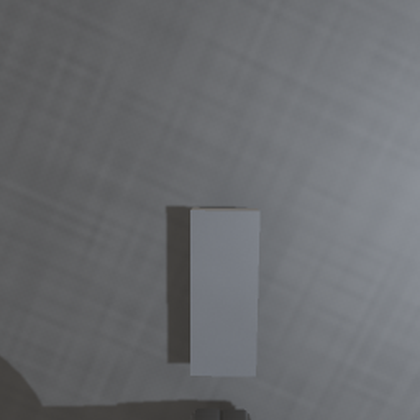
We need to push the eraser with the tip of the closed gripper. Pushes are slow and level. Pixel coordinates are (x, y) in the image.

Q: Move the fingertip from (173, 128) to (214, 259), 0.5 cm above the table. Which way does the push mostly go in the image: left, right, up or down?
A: down

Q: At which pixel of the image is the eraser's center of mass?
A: (224, 291)

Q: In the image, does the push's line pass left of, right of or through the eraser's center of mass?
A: Through it

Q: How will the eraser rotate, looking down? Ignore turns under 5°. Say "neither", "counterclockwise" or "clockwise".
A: neither
